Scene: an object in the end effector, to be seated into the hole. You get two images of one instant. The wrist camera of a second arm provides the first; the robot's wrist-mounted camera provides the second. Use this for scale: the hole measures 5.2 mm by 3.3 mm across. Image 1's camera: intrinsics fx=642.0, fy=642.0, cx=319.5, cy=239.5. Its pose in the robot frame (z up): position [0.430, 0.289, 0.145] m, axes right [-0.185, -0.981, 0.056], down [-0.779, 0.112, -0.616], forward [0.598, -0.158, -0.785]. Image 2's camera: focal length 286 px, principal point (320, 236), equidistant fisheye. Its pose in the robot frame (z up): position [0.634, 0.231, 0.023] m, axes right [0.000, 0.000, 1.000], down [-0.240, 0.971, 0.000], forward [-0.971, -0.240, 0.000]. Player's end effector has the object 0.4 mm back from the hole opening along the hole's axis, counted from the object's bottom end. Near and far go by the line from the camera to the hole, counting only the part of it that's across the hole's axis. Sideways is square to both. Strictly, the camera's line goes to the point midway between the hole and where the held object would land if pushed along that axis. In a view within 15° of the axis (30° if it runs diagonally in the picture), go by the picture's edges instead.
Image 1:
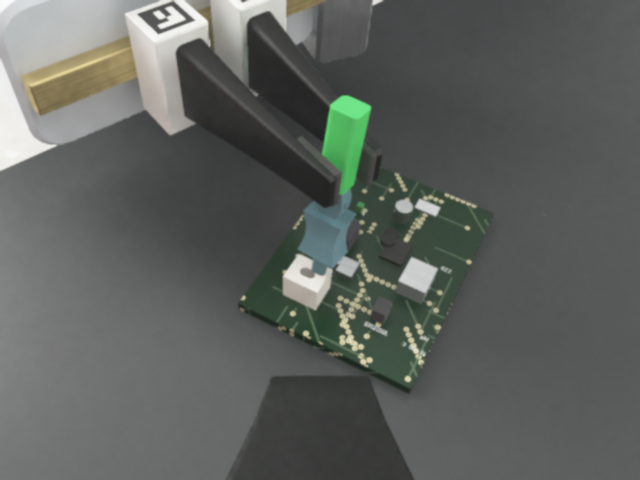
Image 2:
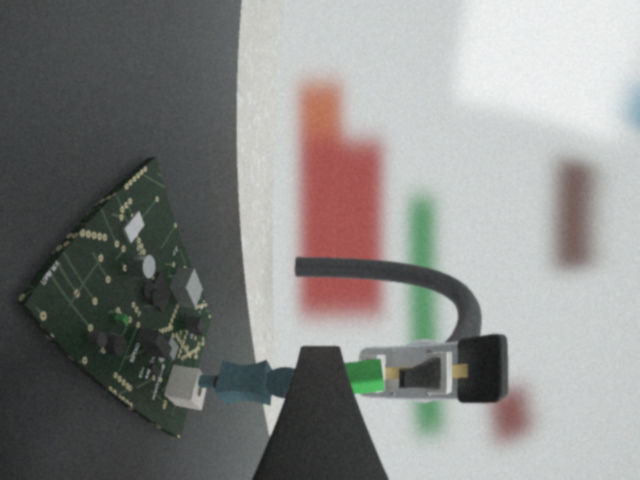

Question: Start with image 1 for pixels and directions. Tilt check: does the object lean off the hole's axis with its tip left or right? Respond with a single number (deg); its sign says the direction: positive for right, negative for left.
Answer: -4
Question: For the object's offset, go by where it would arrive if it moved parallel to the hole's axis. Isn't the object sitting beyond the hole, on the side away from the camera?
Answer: Yes
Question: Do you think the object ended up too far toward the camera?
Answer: No
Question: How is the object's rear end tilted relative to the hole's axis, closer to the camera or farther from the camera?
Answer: Farther
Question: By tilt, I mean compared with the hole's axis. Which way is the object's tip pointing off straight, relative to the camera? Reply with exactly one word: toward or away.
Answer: toward
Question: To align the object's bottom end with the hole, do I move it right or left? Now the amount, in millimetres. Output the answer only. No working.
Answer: 3 mm left
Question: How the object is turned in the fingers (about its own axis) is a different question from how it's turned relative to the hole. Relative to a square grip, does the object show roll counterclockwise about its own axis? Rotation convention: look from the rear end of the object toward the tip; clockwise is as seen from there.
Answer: Yes
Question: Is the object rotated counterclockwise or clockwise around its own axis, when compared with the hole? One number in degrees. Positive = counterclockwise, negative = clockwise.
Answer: -5
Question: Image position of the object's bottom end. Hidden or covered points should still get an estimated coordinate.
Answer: (318, 271)
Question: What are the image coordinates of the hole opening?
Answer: (307, 272)
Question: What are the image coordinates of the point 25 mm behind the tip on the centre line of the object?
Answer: (330, 211)
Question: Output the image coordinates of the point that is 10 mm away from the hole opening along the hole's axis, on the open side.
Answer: (309, 253)
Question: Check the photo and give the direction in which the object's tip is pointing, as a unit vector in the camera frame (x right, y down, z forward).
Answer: [-0.14, 0.72, 0.68]
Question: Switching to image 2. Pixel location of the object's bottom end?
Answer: (200, 381)
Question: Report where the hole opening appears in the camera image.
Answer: (200, 390)
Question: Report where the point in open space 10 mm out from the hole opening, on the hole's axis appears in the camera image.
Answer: (227, 393)
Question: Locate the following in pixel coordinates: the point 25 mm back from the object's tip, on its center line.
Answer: (269, 383)
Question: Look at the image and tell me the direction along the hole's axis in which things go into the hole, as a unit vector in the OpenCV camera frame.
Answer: [-1.00, 0.00, 0.00]
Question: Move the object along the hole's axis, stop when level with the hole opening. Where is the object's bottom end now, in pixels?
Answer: (199, 380)
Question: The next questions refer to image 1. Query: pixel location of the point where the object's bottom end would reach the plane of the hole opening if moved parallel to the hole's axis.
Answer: (318, 272)
